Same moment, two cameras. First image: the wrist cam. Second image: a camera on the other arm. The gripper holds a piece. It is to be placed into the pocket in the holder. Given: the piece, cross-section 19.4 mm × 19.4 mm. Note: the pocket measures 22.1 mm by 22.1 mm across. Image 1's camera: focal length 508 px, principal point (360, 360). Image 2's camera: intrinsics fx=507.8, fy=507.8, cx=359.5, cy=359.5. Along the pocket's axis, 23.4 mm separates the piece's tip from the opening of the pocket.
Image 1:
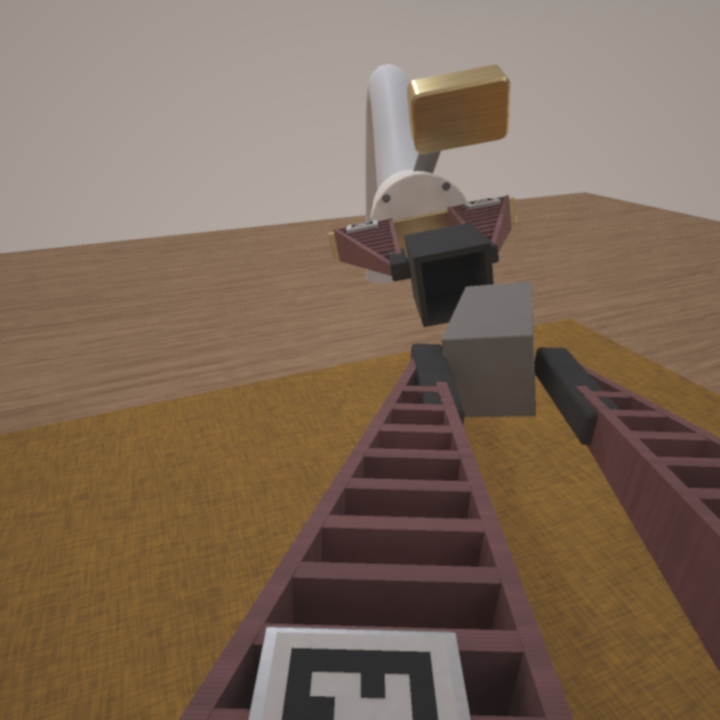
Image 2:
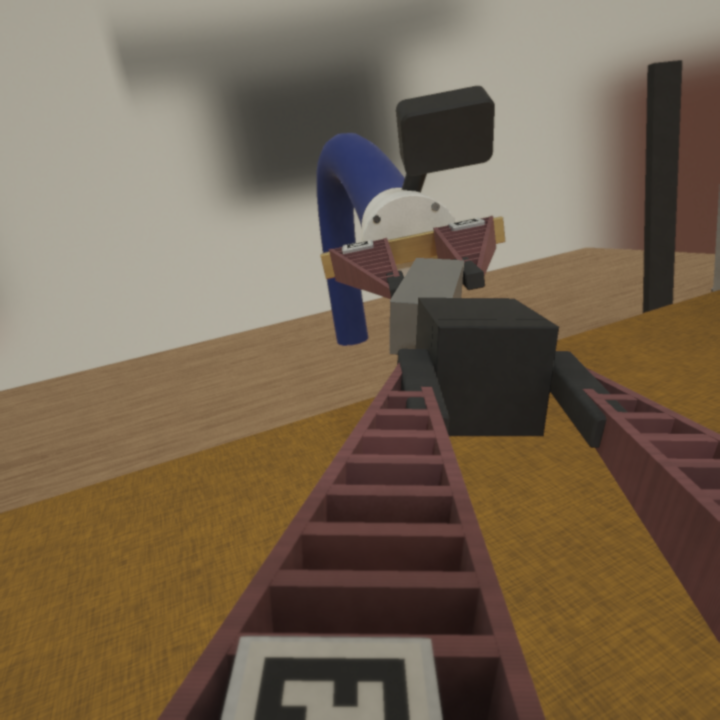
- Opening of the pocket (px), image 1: (455, 286)
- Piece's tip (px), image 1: (500, 314)
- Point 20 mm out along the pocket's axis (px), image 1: (467, 308)
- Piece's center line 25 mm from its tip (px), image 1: (495, 340)
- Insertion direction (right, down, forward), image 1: [-0.02, -0.47, 0.88]
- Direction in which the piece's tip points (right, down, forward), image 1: [0.29, -0.36, 0.89]
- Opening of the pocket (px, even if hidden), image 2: (462, 344)
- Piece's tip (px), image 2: (418, 331)
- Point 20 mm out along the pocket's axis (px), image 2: (448, 326)
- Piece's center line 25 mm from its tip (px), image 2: (429, 304)
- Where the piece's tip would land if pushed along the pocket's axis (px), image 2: (429, 352)
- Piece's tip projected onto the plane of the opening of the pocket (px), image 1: (482, 288)
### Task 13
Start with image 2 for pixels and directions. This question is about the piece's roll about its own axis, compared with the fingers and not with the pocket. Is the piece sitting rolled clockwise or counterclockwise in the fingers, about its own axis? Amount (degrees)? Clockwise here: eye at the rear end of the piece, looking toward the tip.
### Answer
10.9° counterclockwise
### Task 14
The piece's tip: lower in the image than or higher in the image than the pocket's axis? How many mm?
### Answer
2.4 mm lower
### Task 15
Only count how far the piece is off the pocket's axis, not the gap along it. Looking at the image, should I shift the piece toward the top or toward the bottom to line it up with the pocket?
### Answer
Shift it toward the top of the image.
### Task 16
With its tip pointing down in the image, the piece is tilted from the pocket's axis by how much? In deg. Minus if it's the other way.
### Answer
8.8
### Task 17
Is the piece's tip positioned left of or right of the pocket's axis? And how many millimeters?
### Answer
9.2 mm left
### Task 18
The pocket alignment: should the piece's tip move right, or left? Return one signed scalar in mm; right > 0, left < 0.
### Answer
9.2
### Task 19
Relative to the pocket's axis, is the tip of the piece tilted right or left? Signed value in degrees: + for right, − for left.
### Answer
-17.2
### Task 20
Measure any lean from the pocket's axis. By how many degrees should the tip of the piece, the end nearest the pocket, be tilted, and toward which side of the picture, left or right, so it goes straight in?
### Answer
17.2° to the right
